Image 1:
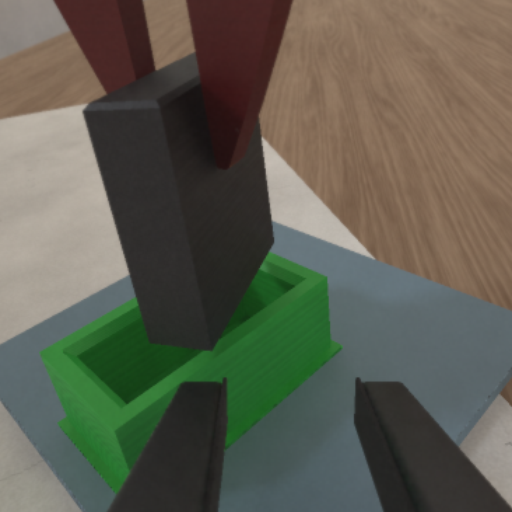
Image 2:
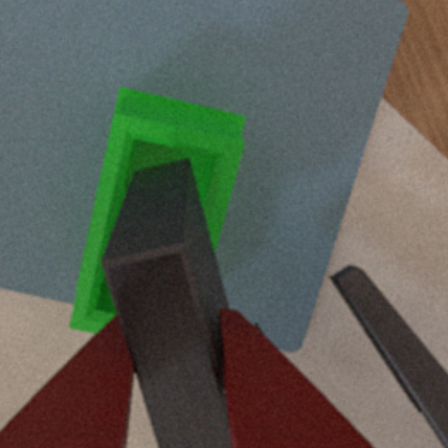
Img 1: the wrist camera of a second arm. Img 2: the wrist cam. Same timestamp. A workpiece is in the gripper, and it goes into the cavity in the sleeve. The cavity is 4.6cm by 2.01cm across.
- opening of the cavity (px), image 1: [190, 312]
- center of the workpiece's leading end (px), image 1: [220, 289]
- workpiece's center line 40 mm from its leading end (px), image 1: [183, 96]
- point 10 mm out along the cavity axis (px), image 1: [181, 274]
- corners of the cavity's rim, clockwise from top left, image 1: [73, 349], [236, 252], [295, 279], [124, 397]
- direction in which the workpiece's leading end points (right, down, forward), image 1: [0.12, 0.87, 0.49]
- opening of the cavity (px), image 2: [153, 239]
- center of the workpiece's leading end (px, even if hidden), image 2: [183, 241]
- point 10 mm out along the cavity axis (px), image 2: [150, 259]
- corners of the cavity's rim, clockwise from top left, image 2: [132, 140], [217, 159], [172, 331], [93, 314]
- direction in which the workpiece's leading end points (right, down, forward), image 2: [0.04, -0.19, 0.98]
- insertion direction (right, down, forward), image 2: [0.02, -0.21, 0.98]
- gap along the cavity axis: 6.5 mm
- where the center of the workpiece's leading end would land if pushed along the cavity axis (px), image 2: [184, 229]
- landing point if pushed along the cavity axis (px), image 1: [224, 314]
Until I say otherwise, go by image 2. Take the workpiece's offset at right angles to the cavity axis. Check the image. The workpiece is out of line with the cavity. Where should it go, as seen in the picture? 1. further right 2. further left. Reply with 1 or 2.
2
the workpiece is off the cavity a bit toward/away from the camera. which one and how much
toward, 3.3 mm
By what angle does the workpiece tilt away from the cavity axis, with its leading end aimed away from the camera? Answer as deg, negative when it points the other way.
+1
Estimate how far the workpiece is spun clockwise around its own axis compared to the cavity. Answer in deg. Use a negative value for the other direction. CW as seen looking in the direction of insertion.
-28
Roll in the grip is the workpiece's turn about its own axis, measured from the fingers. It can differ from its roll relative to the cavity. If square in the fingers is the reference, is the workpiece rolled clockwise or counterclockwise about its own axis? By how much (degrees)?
counterclockwise, 15°
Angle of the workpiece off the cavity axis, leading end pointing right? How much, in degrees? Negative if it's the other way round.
+1
